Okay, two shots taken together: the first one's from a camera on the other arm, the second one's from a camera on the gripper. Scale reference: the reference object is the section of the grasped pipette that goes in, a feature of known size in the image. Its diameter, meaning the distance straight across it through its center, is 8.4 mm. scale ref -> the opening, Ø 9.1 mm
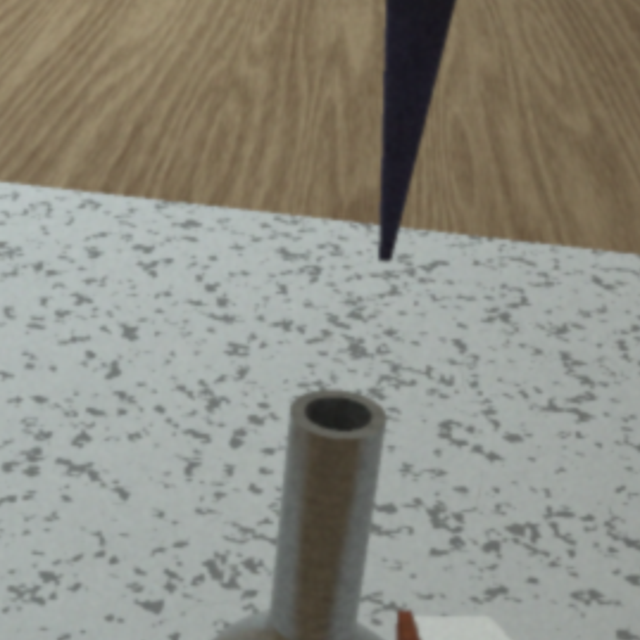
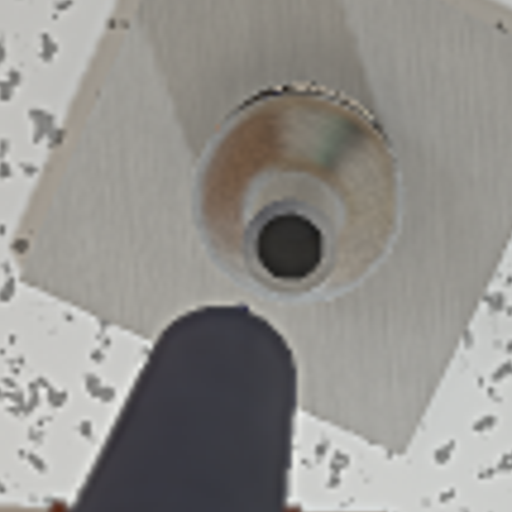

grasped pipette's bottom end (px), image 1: (385, 258)
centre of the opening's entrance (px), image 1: (338, 413)
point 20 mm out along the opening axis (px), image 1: (355, 276)
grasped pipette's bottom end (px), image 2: (241, 309)
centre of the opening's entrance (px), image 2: (290, 247)
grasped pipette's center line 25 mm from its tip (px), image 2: (227, 356)
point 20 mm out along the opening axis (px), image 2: (286, 273)
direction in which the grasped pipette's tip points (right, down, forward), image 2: [0.03, -0.20, 0.98]
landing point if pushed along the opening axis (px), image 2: (249, 279)
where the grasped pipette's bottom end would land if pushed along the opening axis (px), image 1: (366, 394)
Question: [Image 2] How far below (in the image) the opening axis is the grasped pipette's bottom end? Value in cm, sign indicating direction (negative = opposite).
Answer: +0.44
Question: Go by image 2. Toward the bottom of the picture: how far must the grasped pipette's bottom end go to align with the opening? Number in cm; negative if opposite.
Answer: -0.44
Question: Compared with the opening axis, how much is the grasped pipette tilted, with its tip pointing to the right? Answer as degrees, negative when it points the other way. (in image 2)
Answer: 0
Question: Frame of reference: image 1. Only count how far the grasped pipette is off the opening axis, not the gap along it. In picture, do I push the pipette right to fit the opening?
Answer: No
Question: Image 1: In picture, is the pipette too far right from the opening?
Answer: Yes
